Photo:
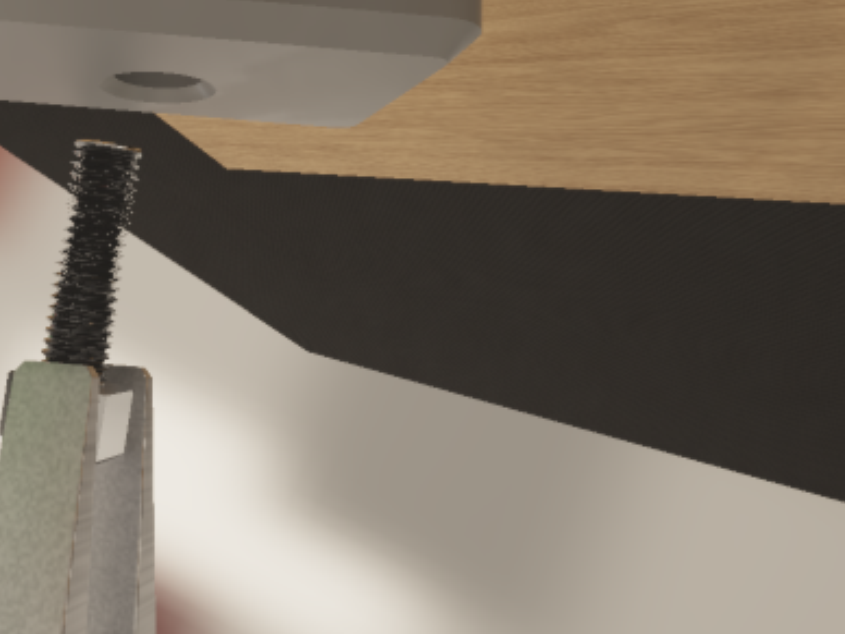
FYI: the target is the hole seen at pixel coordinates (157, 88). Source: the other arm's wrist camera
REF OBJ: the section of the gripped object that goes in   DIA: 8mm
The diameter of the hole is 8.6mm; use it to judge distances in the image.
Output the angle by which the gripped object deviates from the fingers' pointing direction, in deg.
8°
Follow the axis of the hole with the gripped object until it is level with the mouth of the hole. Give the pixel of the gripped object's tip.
(109, 130)
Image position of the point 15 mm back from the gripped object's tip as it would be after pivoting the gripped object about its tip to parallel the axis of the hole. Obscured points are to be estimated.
(99, 276)
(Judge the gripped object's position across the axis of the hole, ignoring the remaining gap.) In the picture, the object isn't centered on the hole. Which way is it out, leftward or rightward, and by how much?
Leftward, 4.6 mm
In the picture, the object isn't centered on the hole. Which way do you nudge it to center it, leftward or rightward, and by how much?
Rightward, 4.6 mm
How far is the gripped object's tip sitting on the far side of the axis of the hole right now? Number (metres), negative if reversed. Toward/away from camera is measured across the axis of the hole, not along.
0.0195
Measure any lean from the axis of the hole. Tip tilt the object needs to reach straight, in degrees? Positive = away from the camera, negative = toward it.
+7°
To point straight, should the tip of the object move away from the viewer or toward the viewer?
away
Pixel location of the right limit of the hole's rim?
(203, 91)
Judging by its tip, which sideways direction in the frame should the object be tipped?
Left
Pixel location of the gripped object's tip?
(108, 145)
